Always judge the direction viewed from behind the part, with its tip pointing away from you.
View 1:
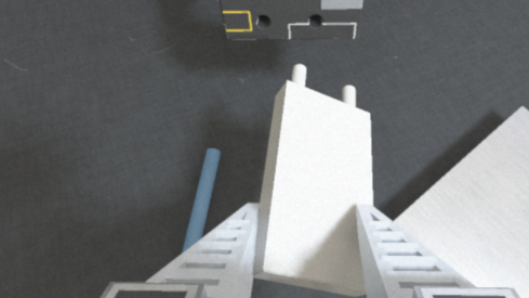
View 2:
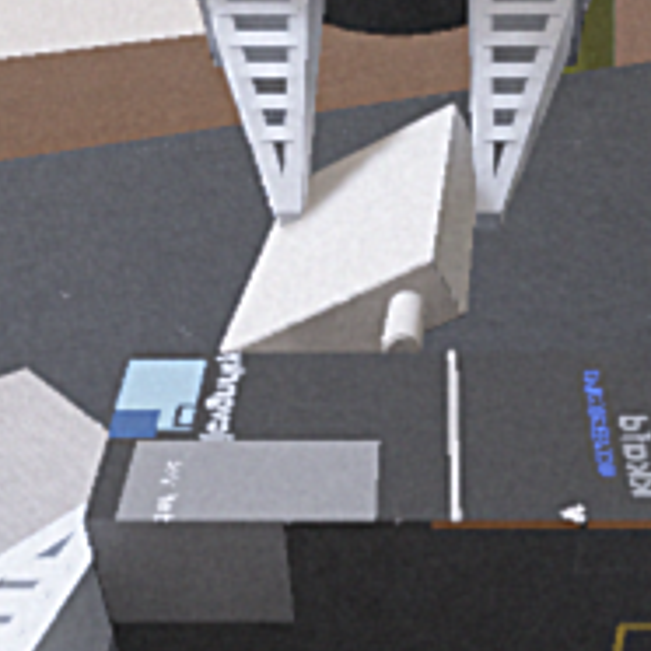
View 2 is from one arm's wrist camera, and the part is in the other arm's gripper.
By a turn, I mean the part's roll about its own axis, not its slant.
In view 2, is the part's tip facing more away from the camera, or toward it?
toward
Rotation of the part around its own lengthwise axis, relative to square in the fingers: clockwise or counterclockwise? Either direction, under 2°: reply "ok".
clockwise
